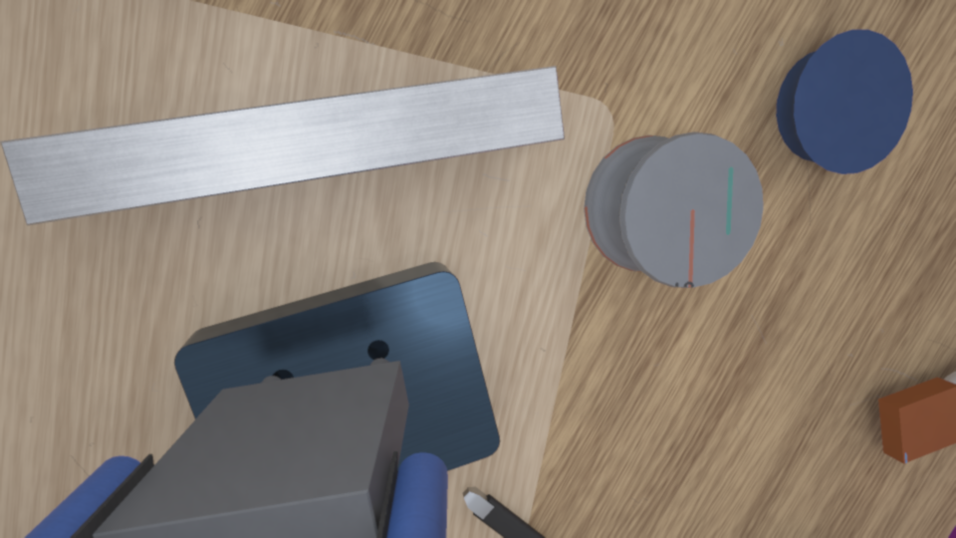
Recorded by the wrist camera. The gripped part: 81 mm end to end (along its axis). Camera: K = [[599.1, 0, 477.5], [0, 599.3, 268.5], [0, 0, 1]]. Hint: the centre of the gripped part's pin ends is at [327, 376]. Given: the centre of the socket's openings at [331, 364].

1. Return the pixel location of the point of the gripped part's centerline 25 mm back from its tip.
[308, 412]
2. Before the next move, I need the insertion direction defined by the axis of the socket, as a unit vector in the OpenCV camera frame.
[-0.22, -0.18, 0.96]
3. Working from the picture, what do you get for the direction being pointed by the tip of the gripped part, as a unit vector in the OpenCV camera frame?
[-0.03, -0.23, 0.97]
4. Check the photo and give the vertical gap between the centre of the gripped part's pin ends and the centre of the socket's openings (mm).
24 mm
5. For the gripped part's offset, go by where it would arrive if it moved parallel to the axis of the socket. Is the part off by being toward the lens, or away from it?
Toward the lens, 4 mm.
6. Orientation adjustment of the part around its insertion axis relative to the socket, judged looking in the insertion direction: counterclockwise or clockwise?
counterclockwise
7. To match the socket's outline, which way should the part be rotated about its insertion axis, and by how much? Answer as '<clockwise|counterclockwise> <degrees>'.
counterclockwise 5
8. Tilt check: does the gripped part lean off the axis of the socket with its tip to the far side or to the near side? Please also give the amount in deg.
Near side, 4°
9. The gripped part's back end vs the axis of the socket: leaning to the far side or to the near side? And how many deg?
Far side, 4°
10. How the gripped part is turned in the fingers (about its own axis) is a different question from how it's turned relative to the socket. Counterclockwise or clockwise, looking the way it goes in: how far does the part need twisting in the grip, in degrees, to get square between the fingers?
clockwise, 9 degrees
